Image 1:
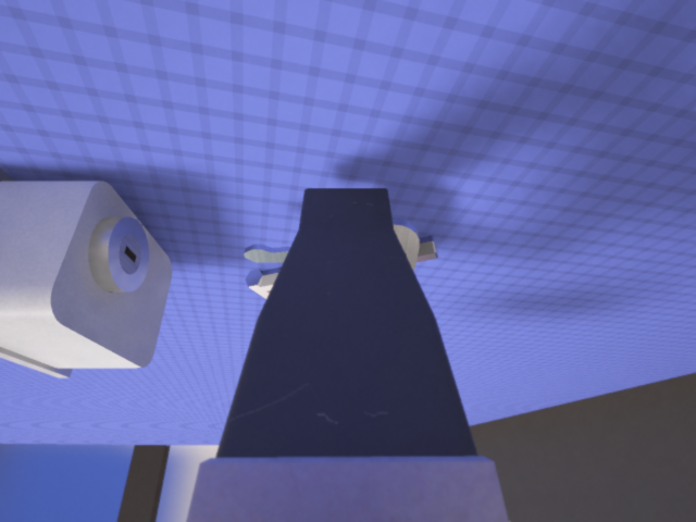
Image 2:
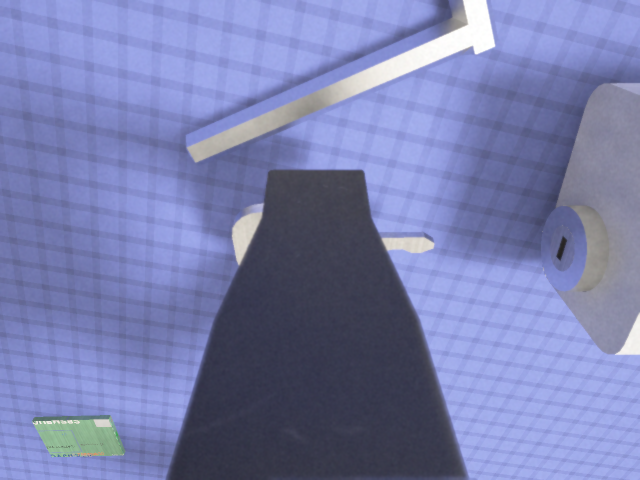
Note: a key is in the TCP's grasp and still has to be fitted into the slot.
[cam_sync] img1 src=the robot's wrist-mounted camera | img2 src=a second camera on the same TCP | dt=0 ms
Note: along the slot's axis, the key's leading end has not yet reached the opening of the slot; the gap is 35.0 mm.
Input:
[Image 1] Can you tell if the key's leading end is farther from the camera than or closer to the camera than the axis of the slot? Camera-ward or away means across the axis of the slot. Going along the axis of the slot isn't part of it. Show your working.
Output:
Image 1: tip at (245, 252), slot at (130, 254)
Image 2: tip at (433, 243), slot at (561, 248)
Let g be the gap along the axis, d the offset away from image 1's camera, and s the offset downward in image 1
s ≈ -0.3 mm
In image 1 it looks 31.6 mm out along the axis: 0.88 g + 0.48 d = 31.6
In image 2 it looks -1.6 mm across the axis (down is positive): -1.0 d + 0.03 s = -1.6
Solving: g = 35.0 mm, d = 1.6 mm
So: farther
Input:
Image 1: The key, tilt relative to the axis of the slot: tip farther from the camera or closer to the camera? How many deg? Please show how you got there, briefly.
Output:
If it were straight, the key would be seen about 76° from end-on
It's seen about 75° from end-on
Its rear end leans 76 - 75 = 1° closer to the camera, so its tip points farther from the camera
So: farther, 1°
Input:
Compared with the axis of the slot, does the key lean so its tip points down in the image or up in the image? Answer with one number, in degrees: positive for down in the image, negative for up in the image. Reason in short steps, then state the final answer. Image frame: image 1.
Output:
Tip at (245, 252)
50 mm back along its center line: (404, 252)
If it were straight, that would be at (404, 252)
The difference has a component of 0.2 px down in the image
At about 3.18 px/mm, that's 0.2 / 3.18 = 0.1 mm
Its rear end leans asin(0.1 / 50) = 0° that way
So: 0
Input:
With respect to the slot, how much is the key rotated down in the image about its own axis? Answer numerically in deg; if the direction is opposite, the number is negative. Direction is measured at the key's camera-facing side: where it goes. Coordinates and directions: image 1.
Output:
-15
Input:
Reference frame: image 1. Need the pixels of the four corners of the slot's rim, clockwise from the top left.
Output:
(126, 245), (136, 256), (134, 263), (123, 252)
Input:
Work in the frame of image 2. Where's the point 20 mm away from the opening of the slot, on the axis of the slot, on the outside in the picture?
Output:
(488, 248)
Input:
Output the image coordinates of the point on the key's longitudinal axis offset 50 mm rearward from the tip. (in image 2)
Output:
(249, 244)
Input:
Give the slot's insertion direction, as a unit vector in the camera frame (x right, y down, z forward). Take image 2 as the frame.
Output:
[1.00, 0.00, 0.00]
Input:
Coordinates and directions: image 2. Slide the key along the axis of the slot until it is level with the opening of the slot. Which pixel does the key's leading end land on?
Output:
(561, 242)
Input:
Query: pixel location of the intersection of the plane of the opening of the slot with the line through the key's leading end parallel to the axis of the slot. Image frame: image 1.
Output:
(133, 253)
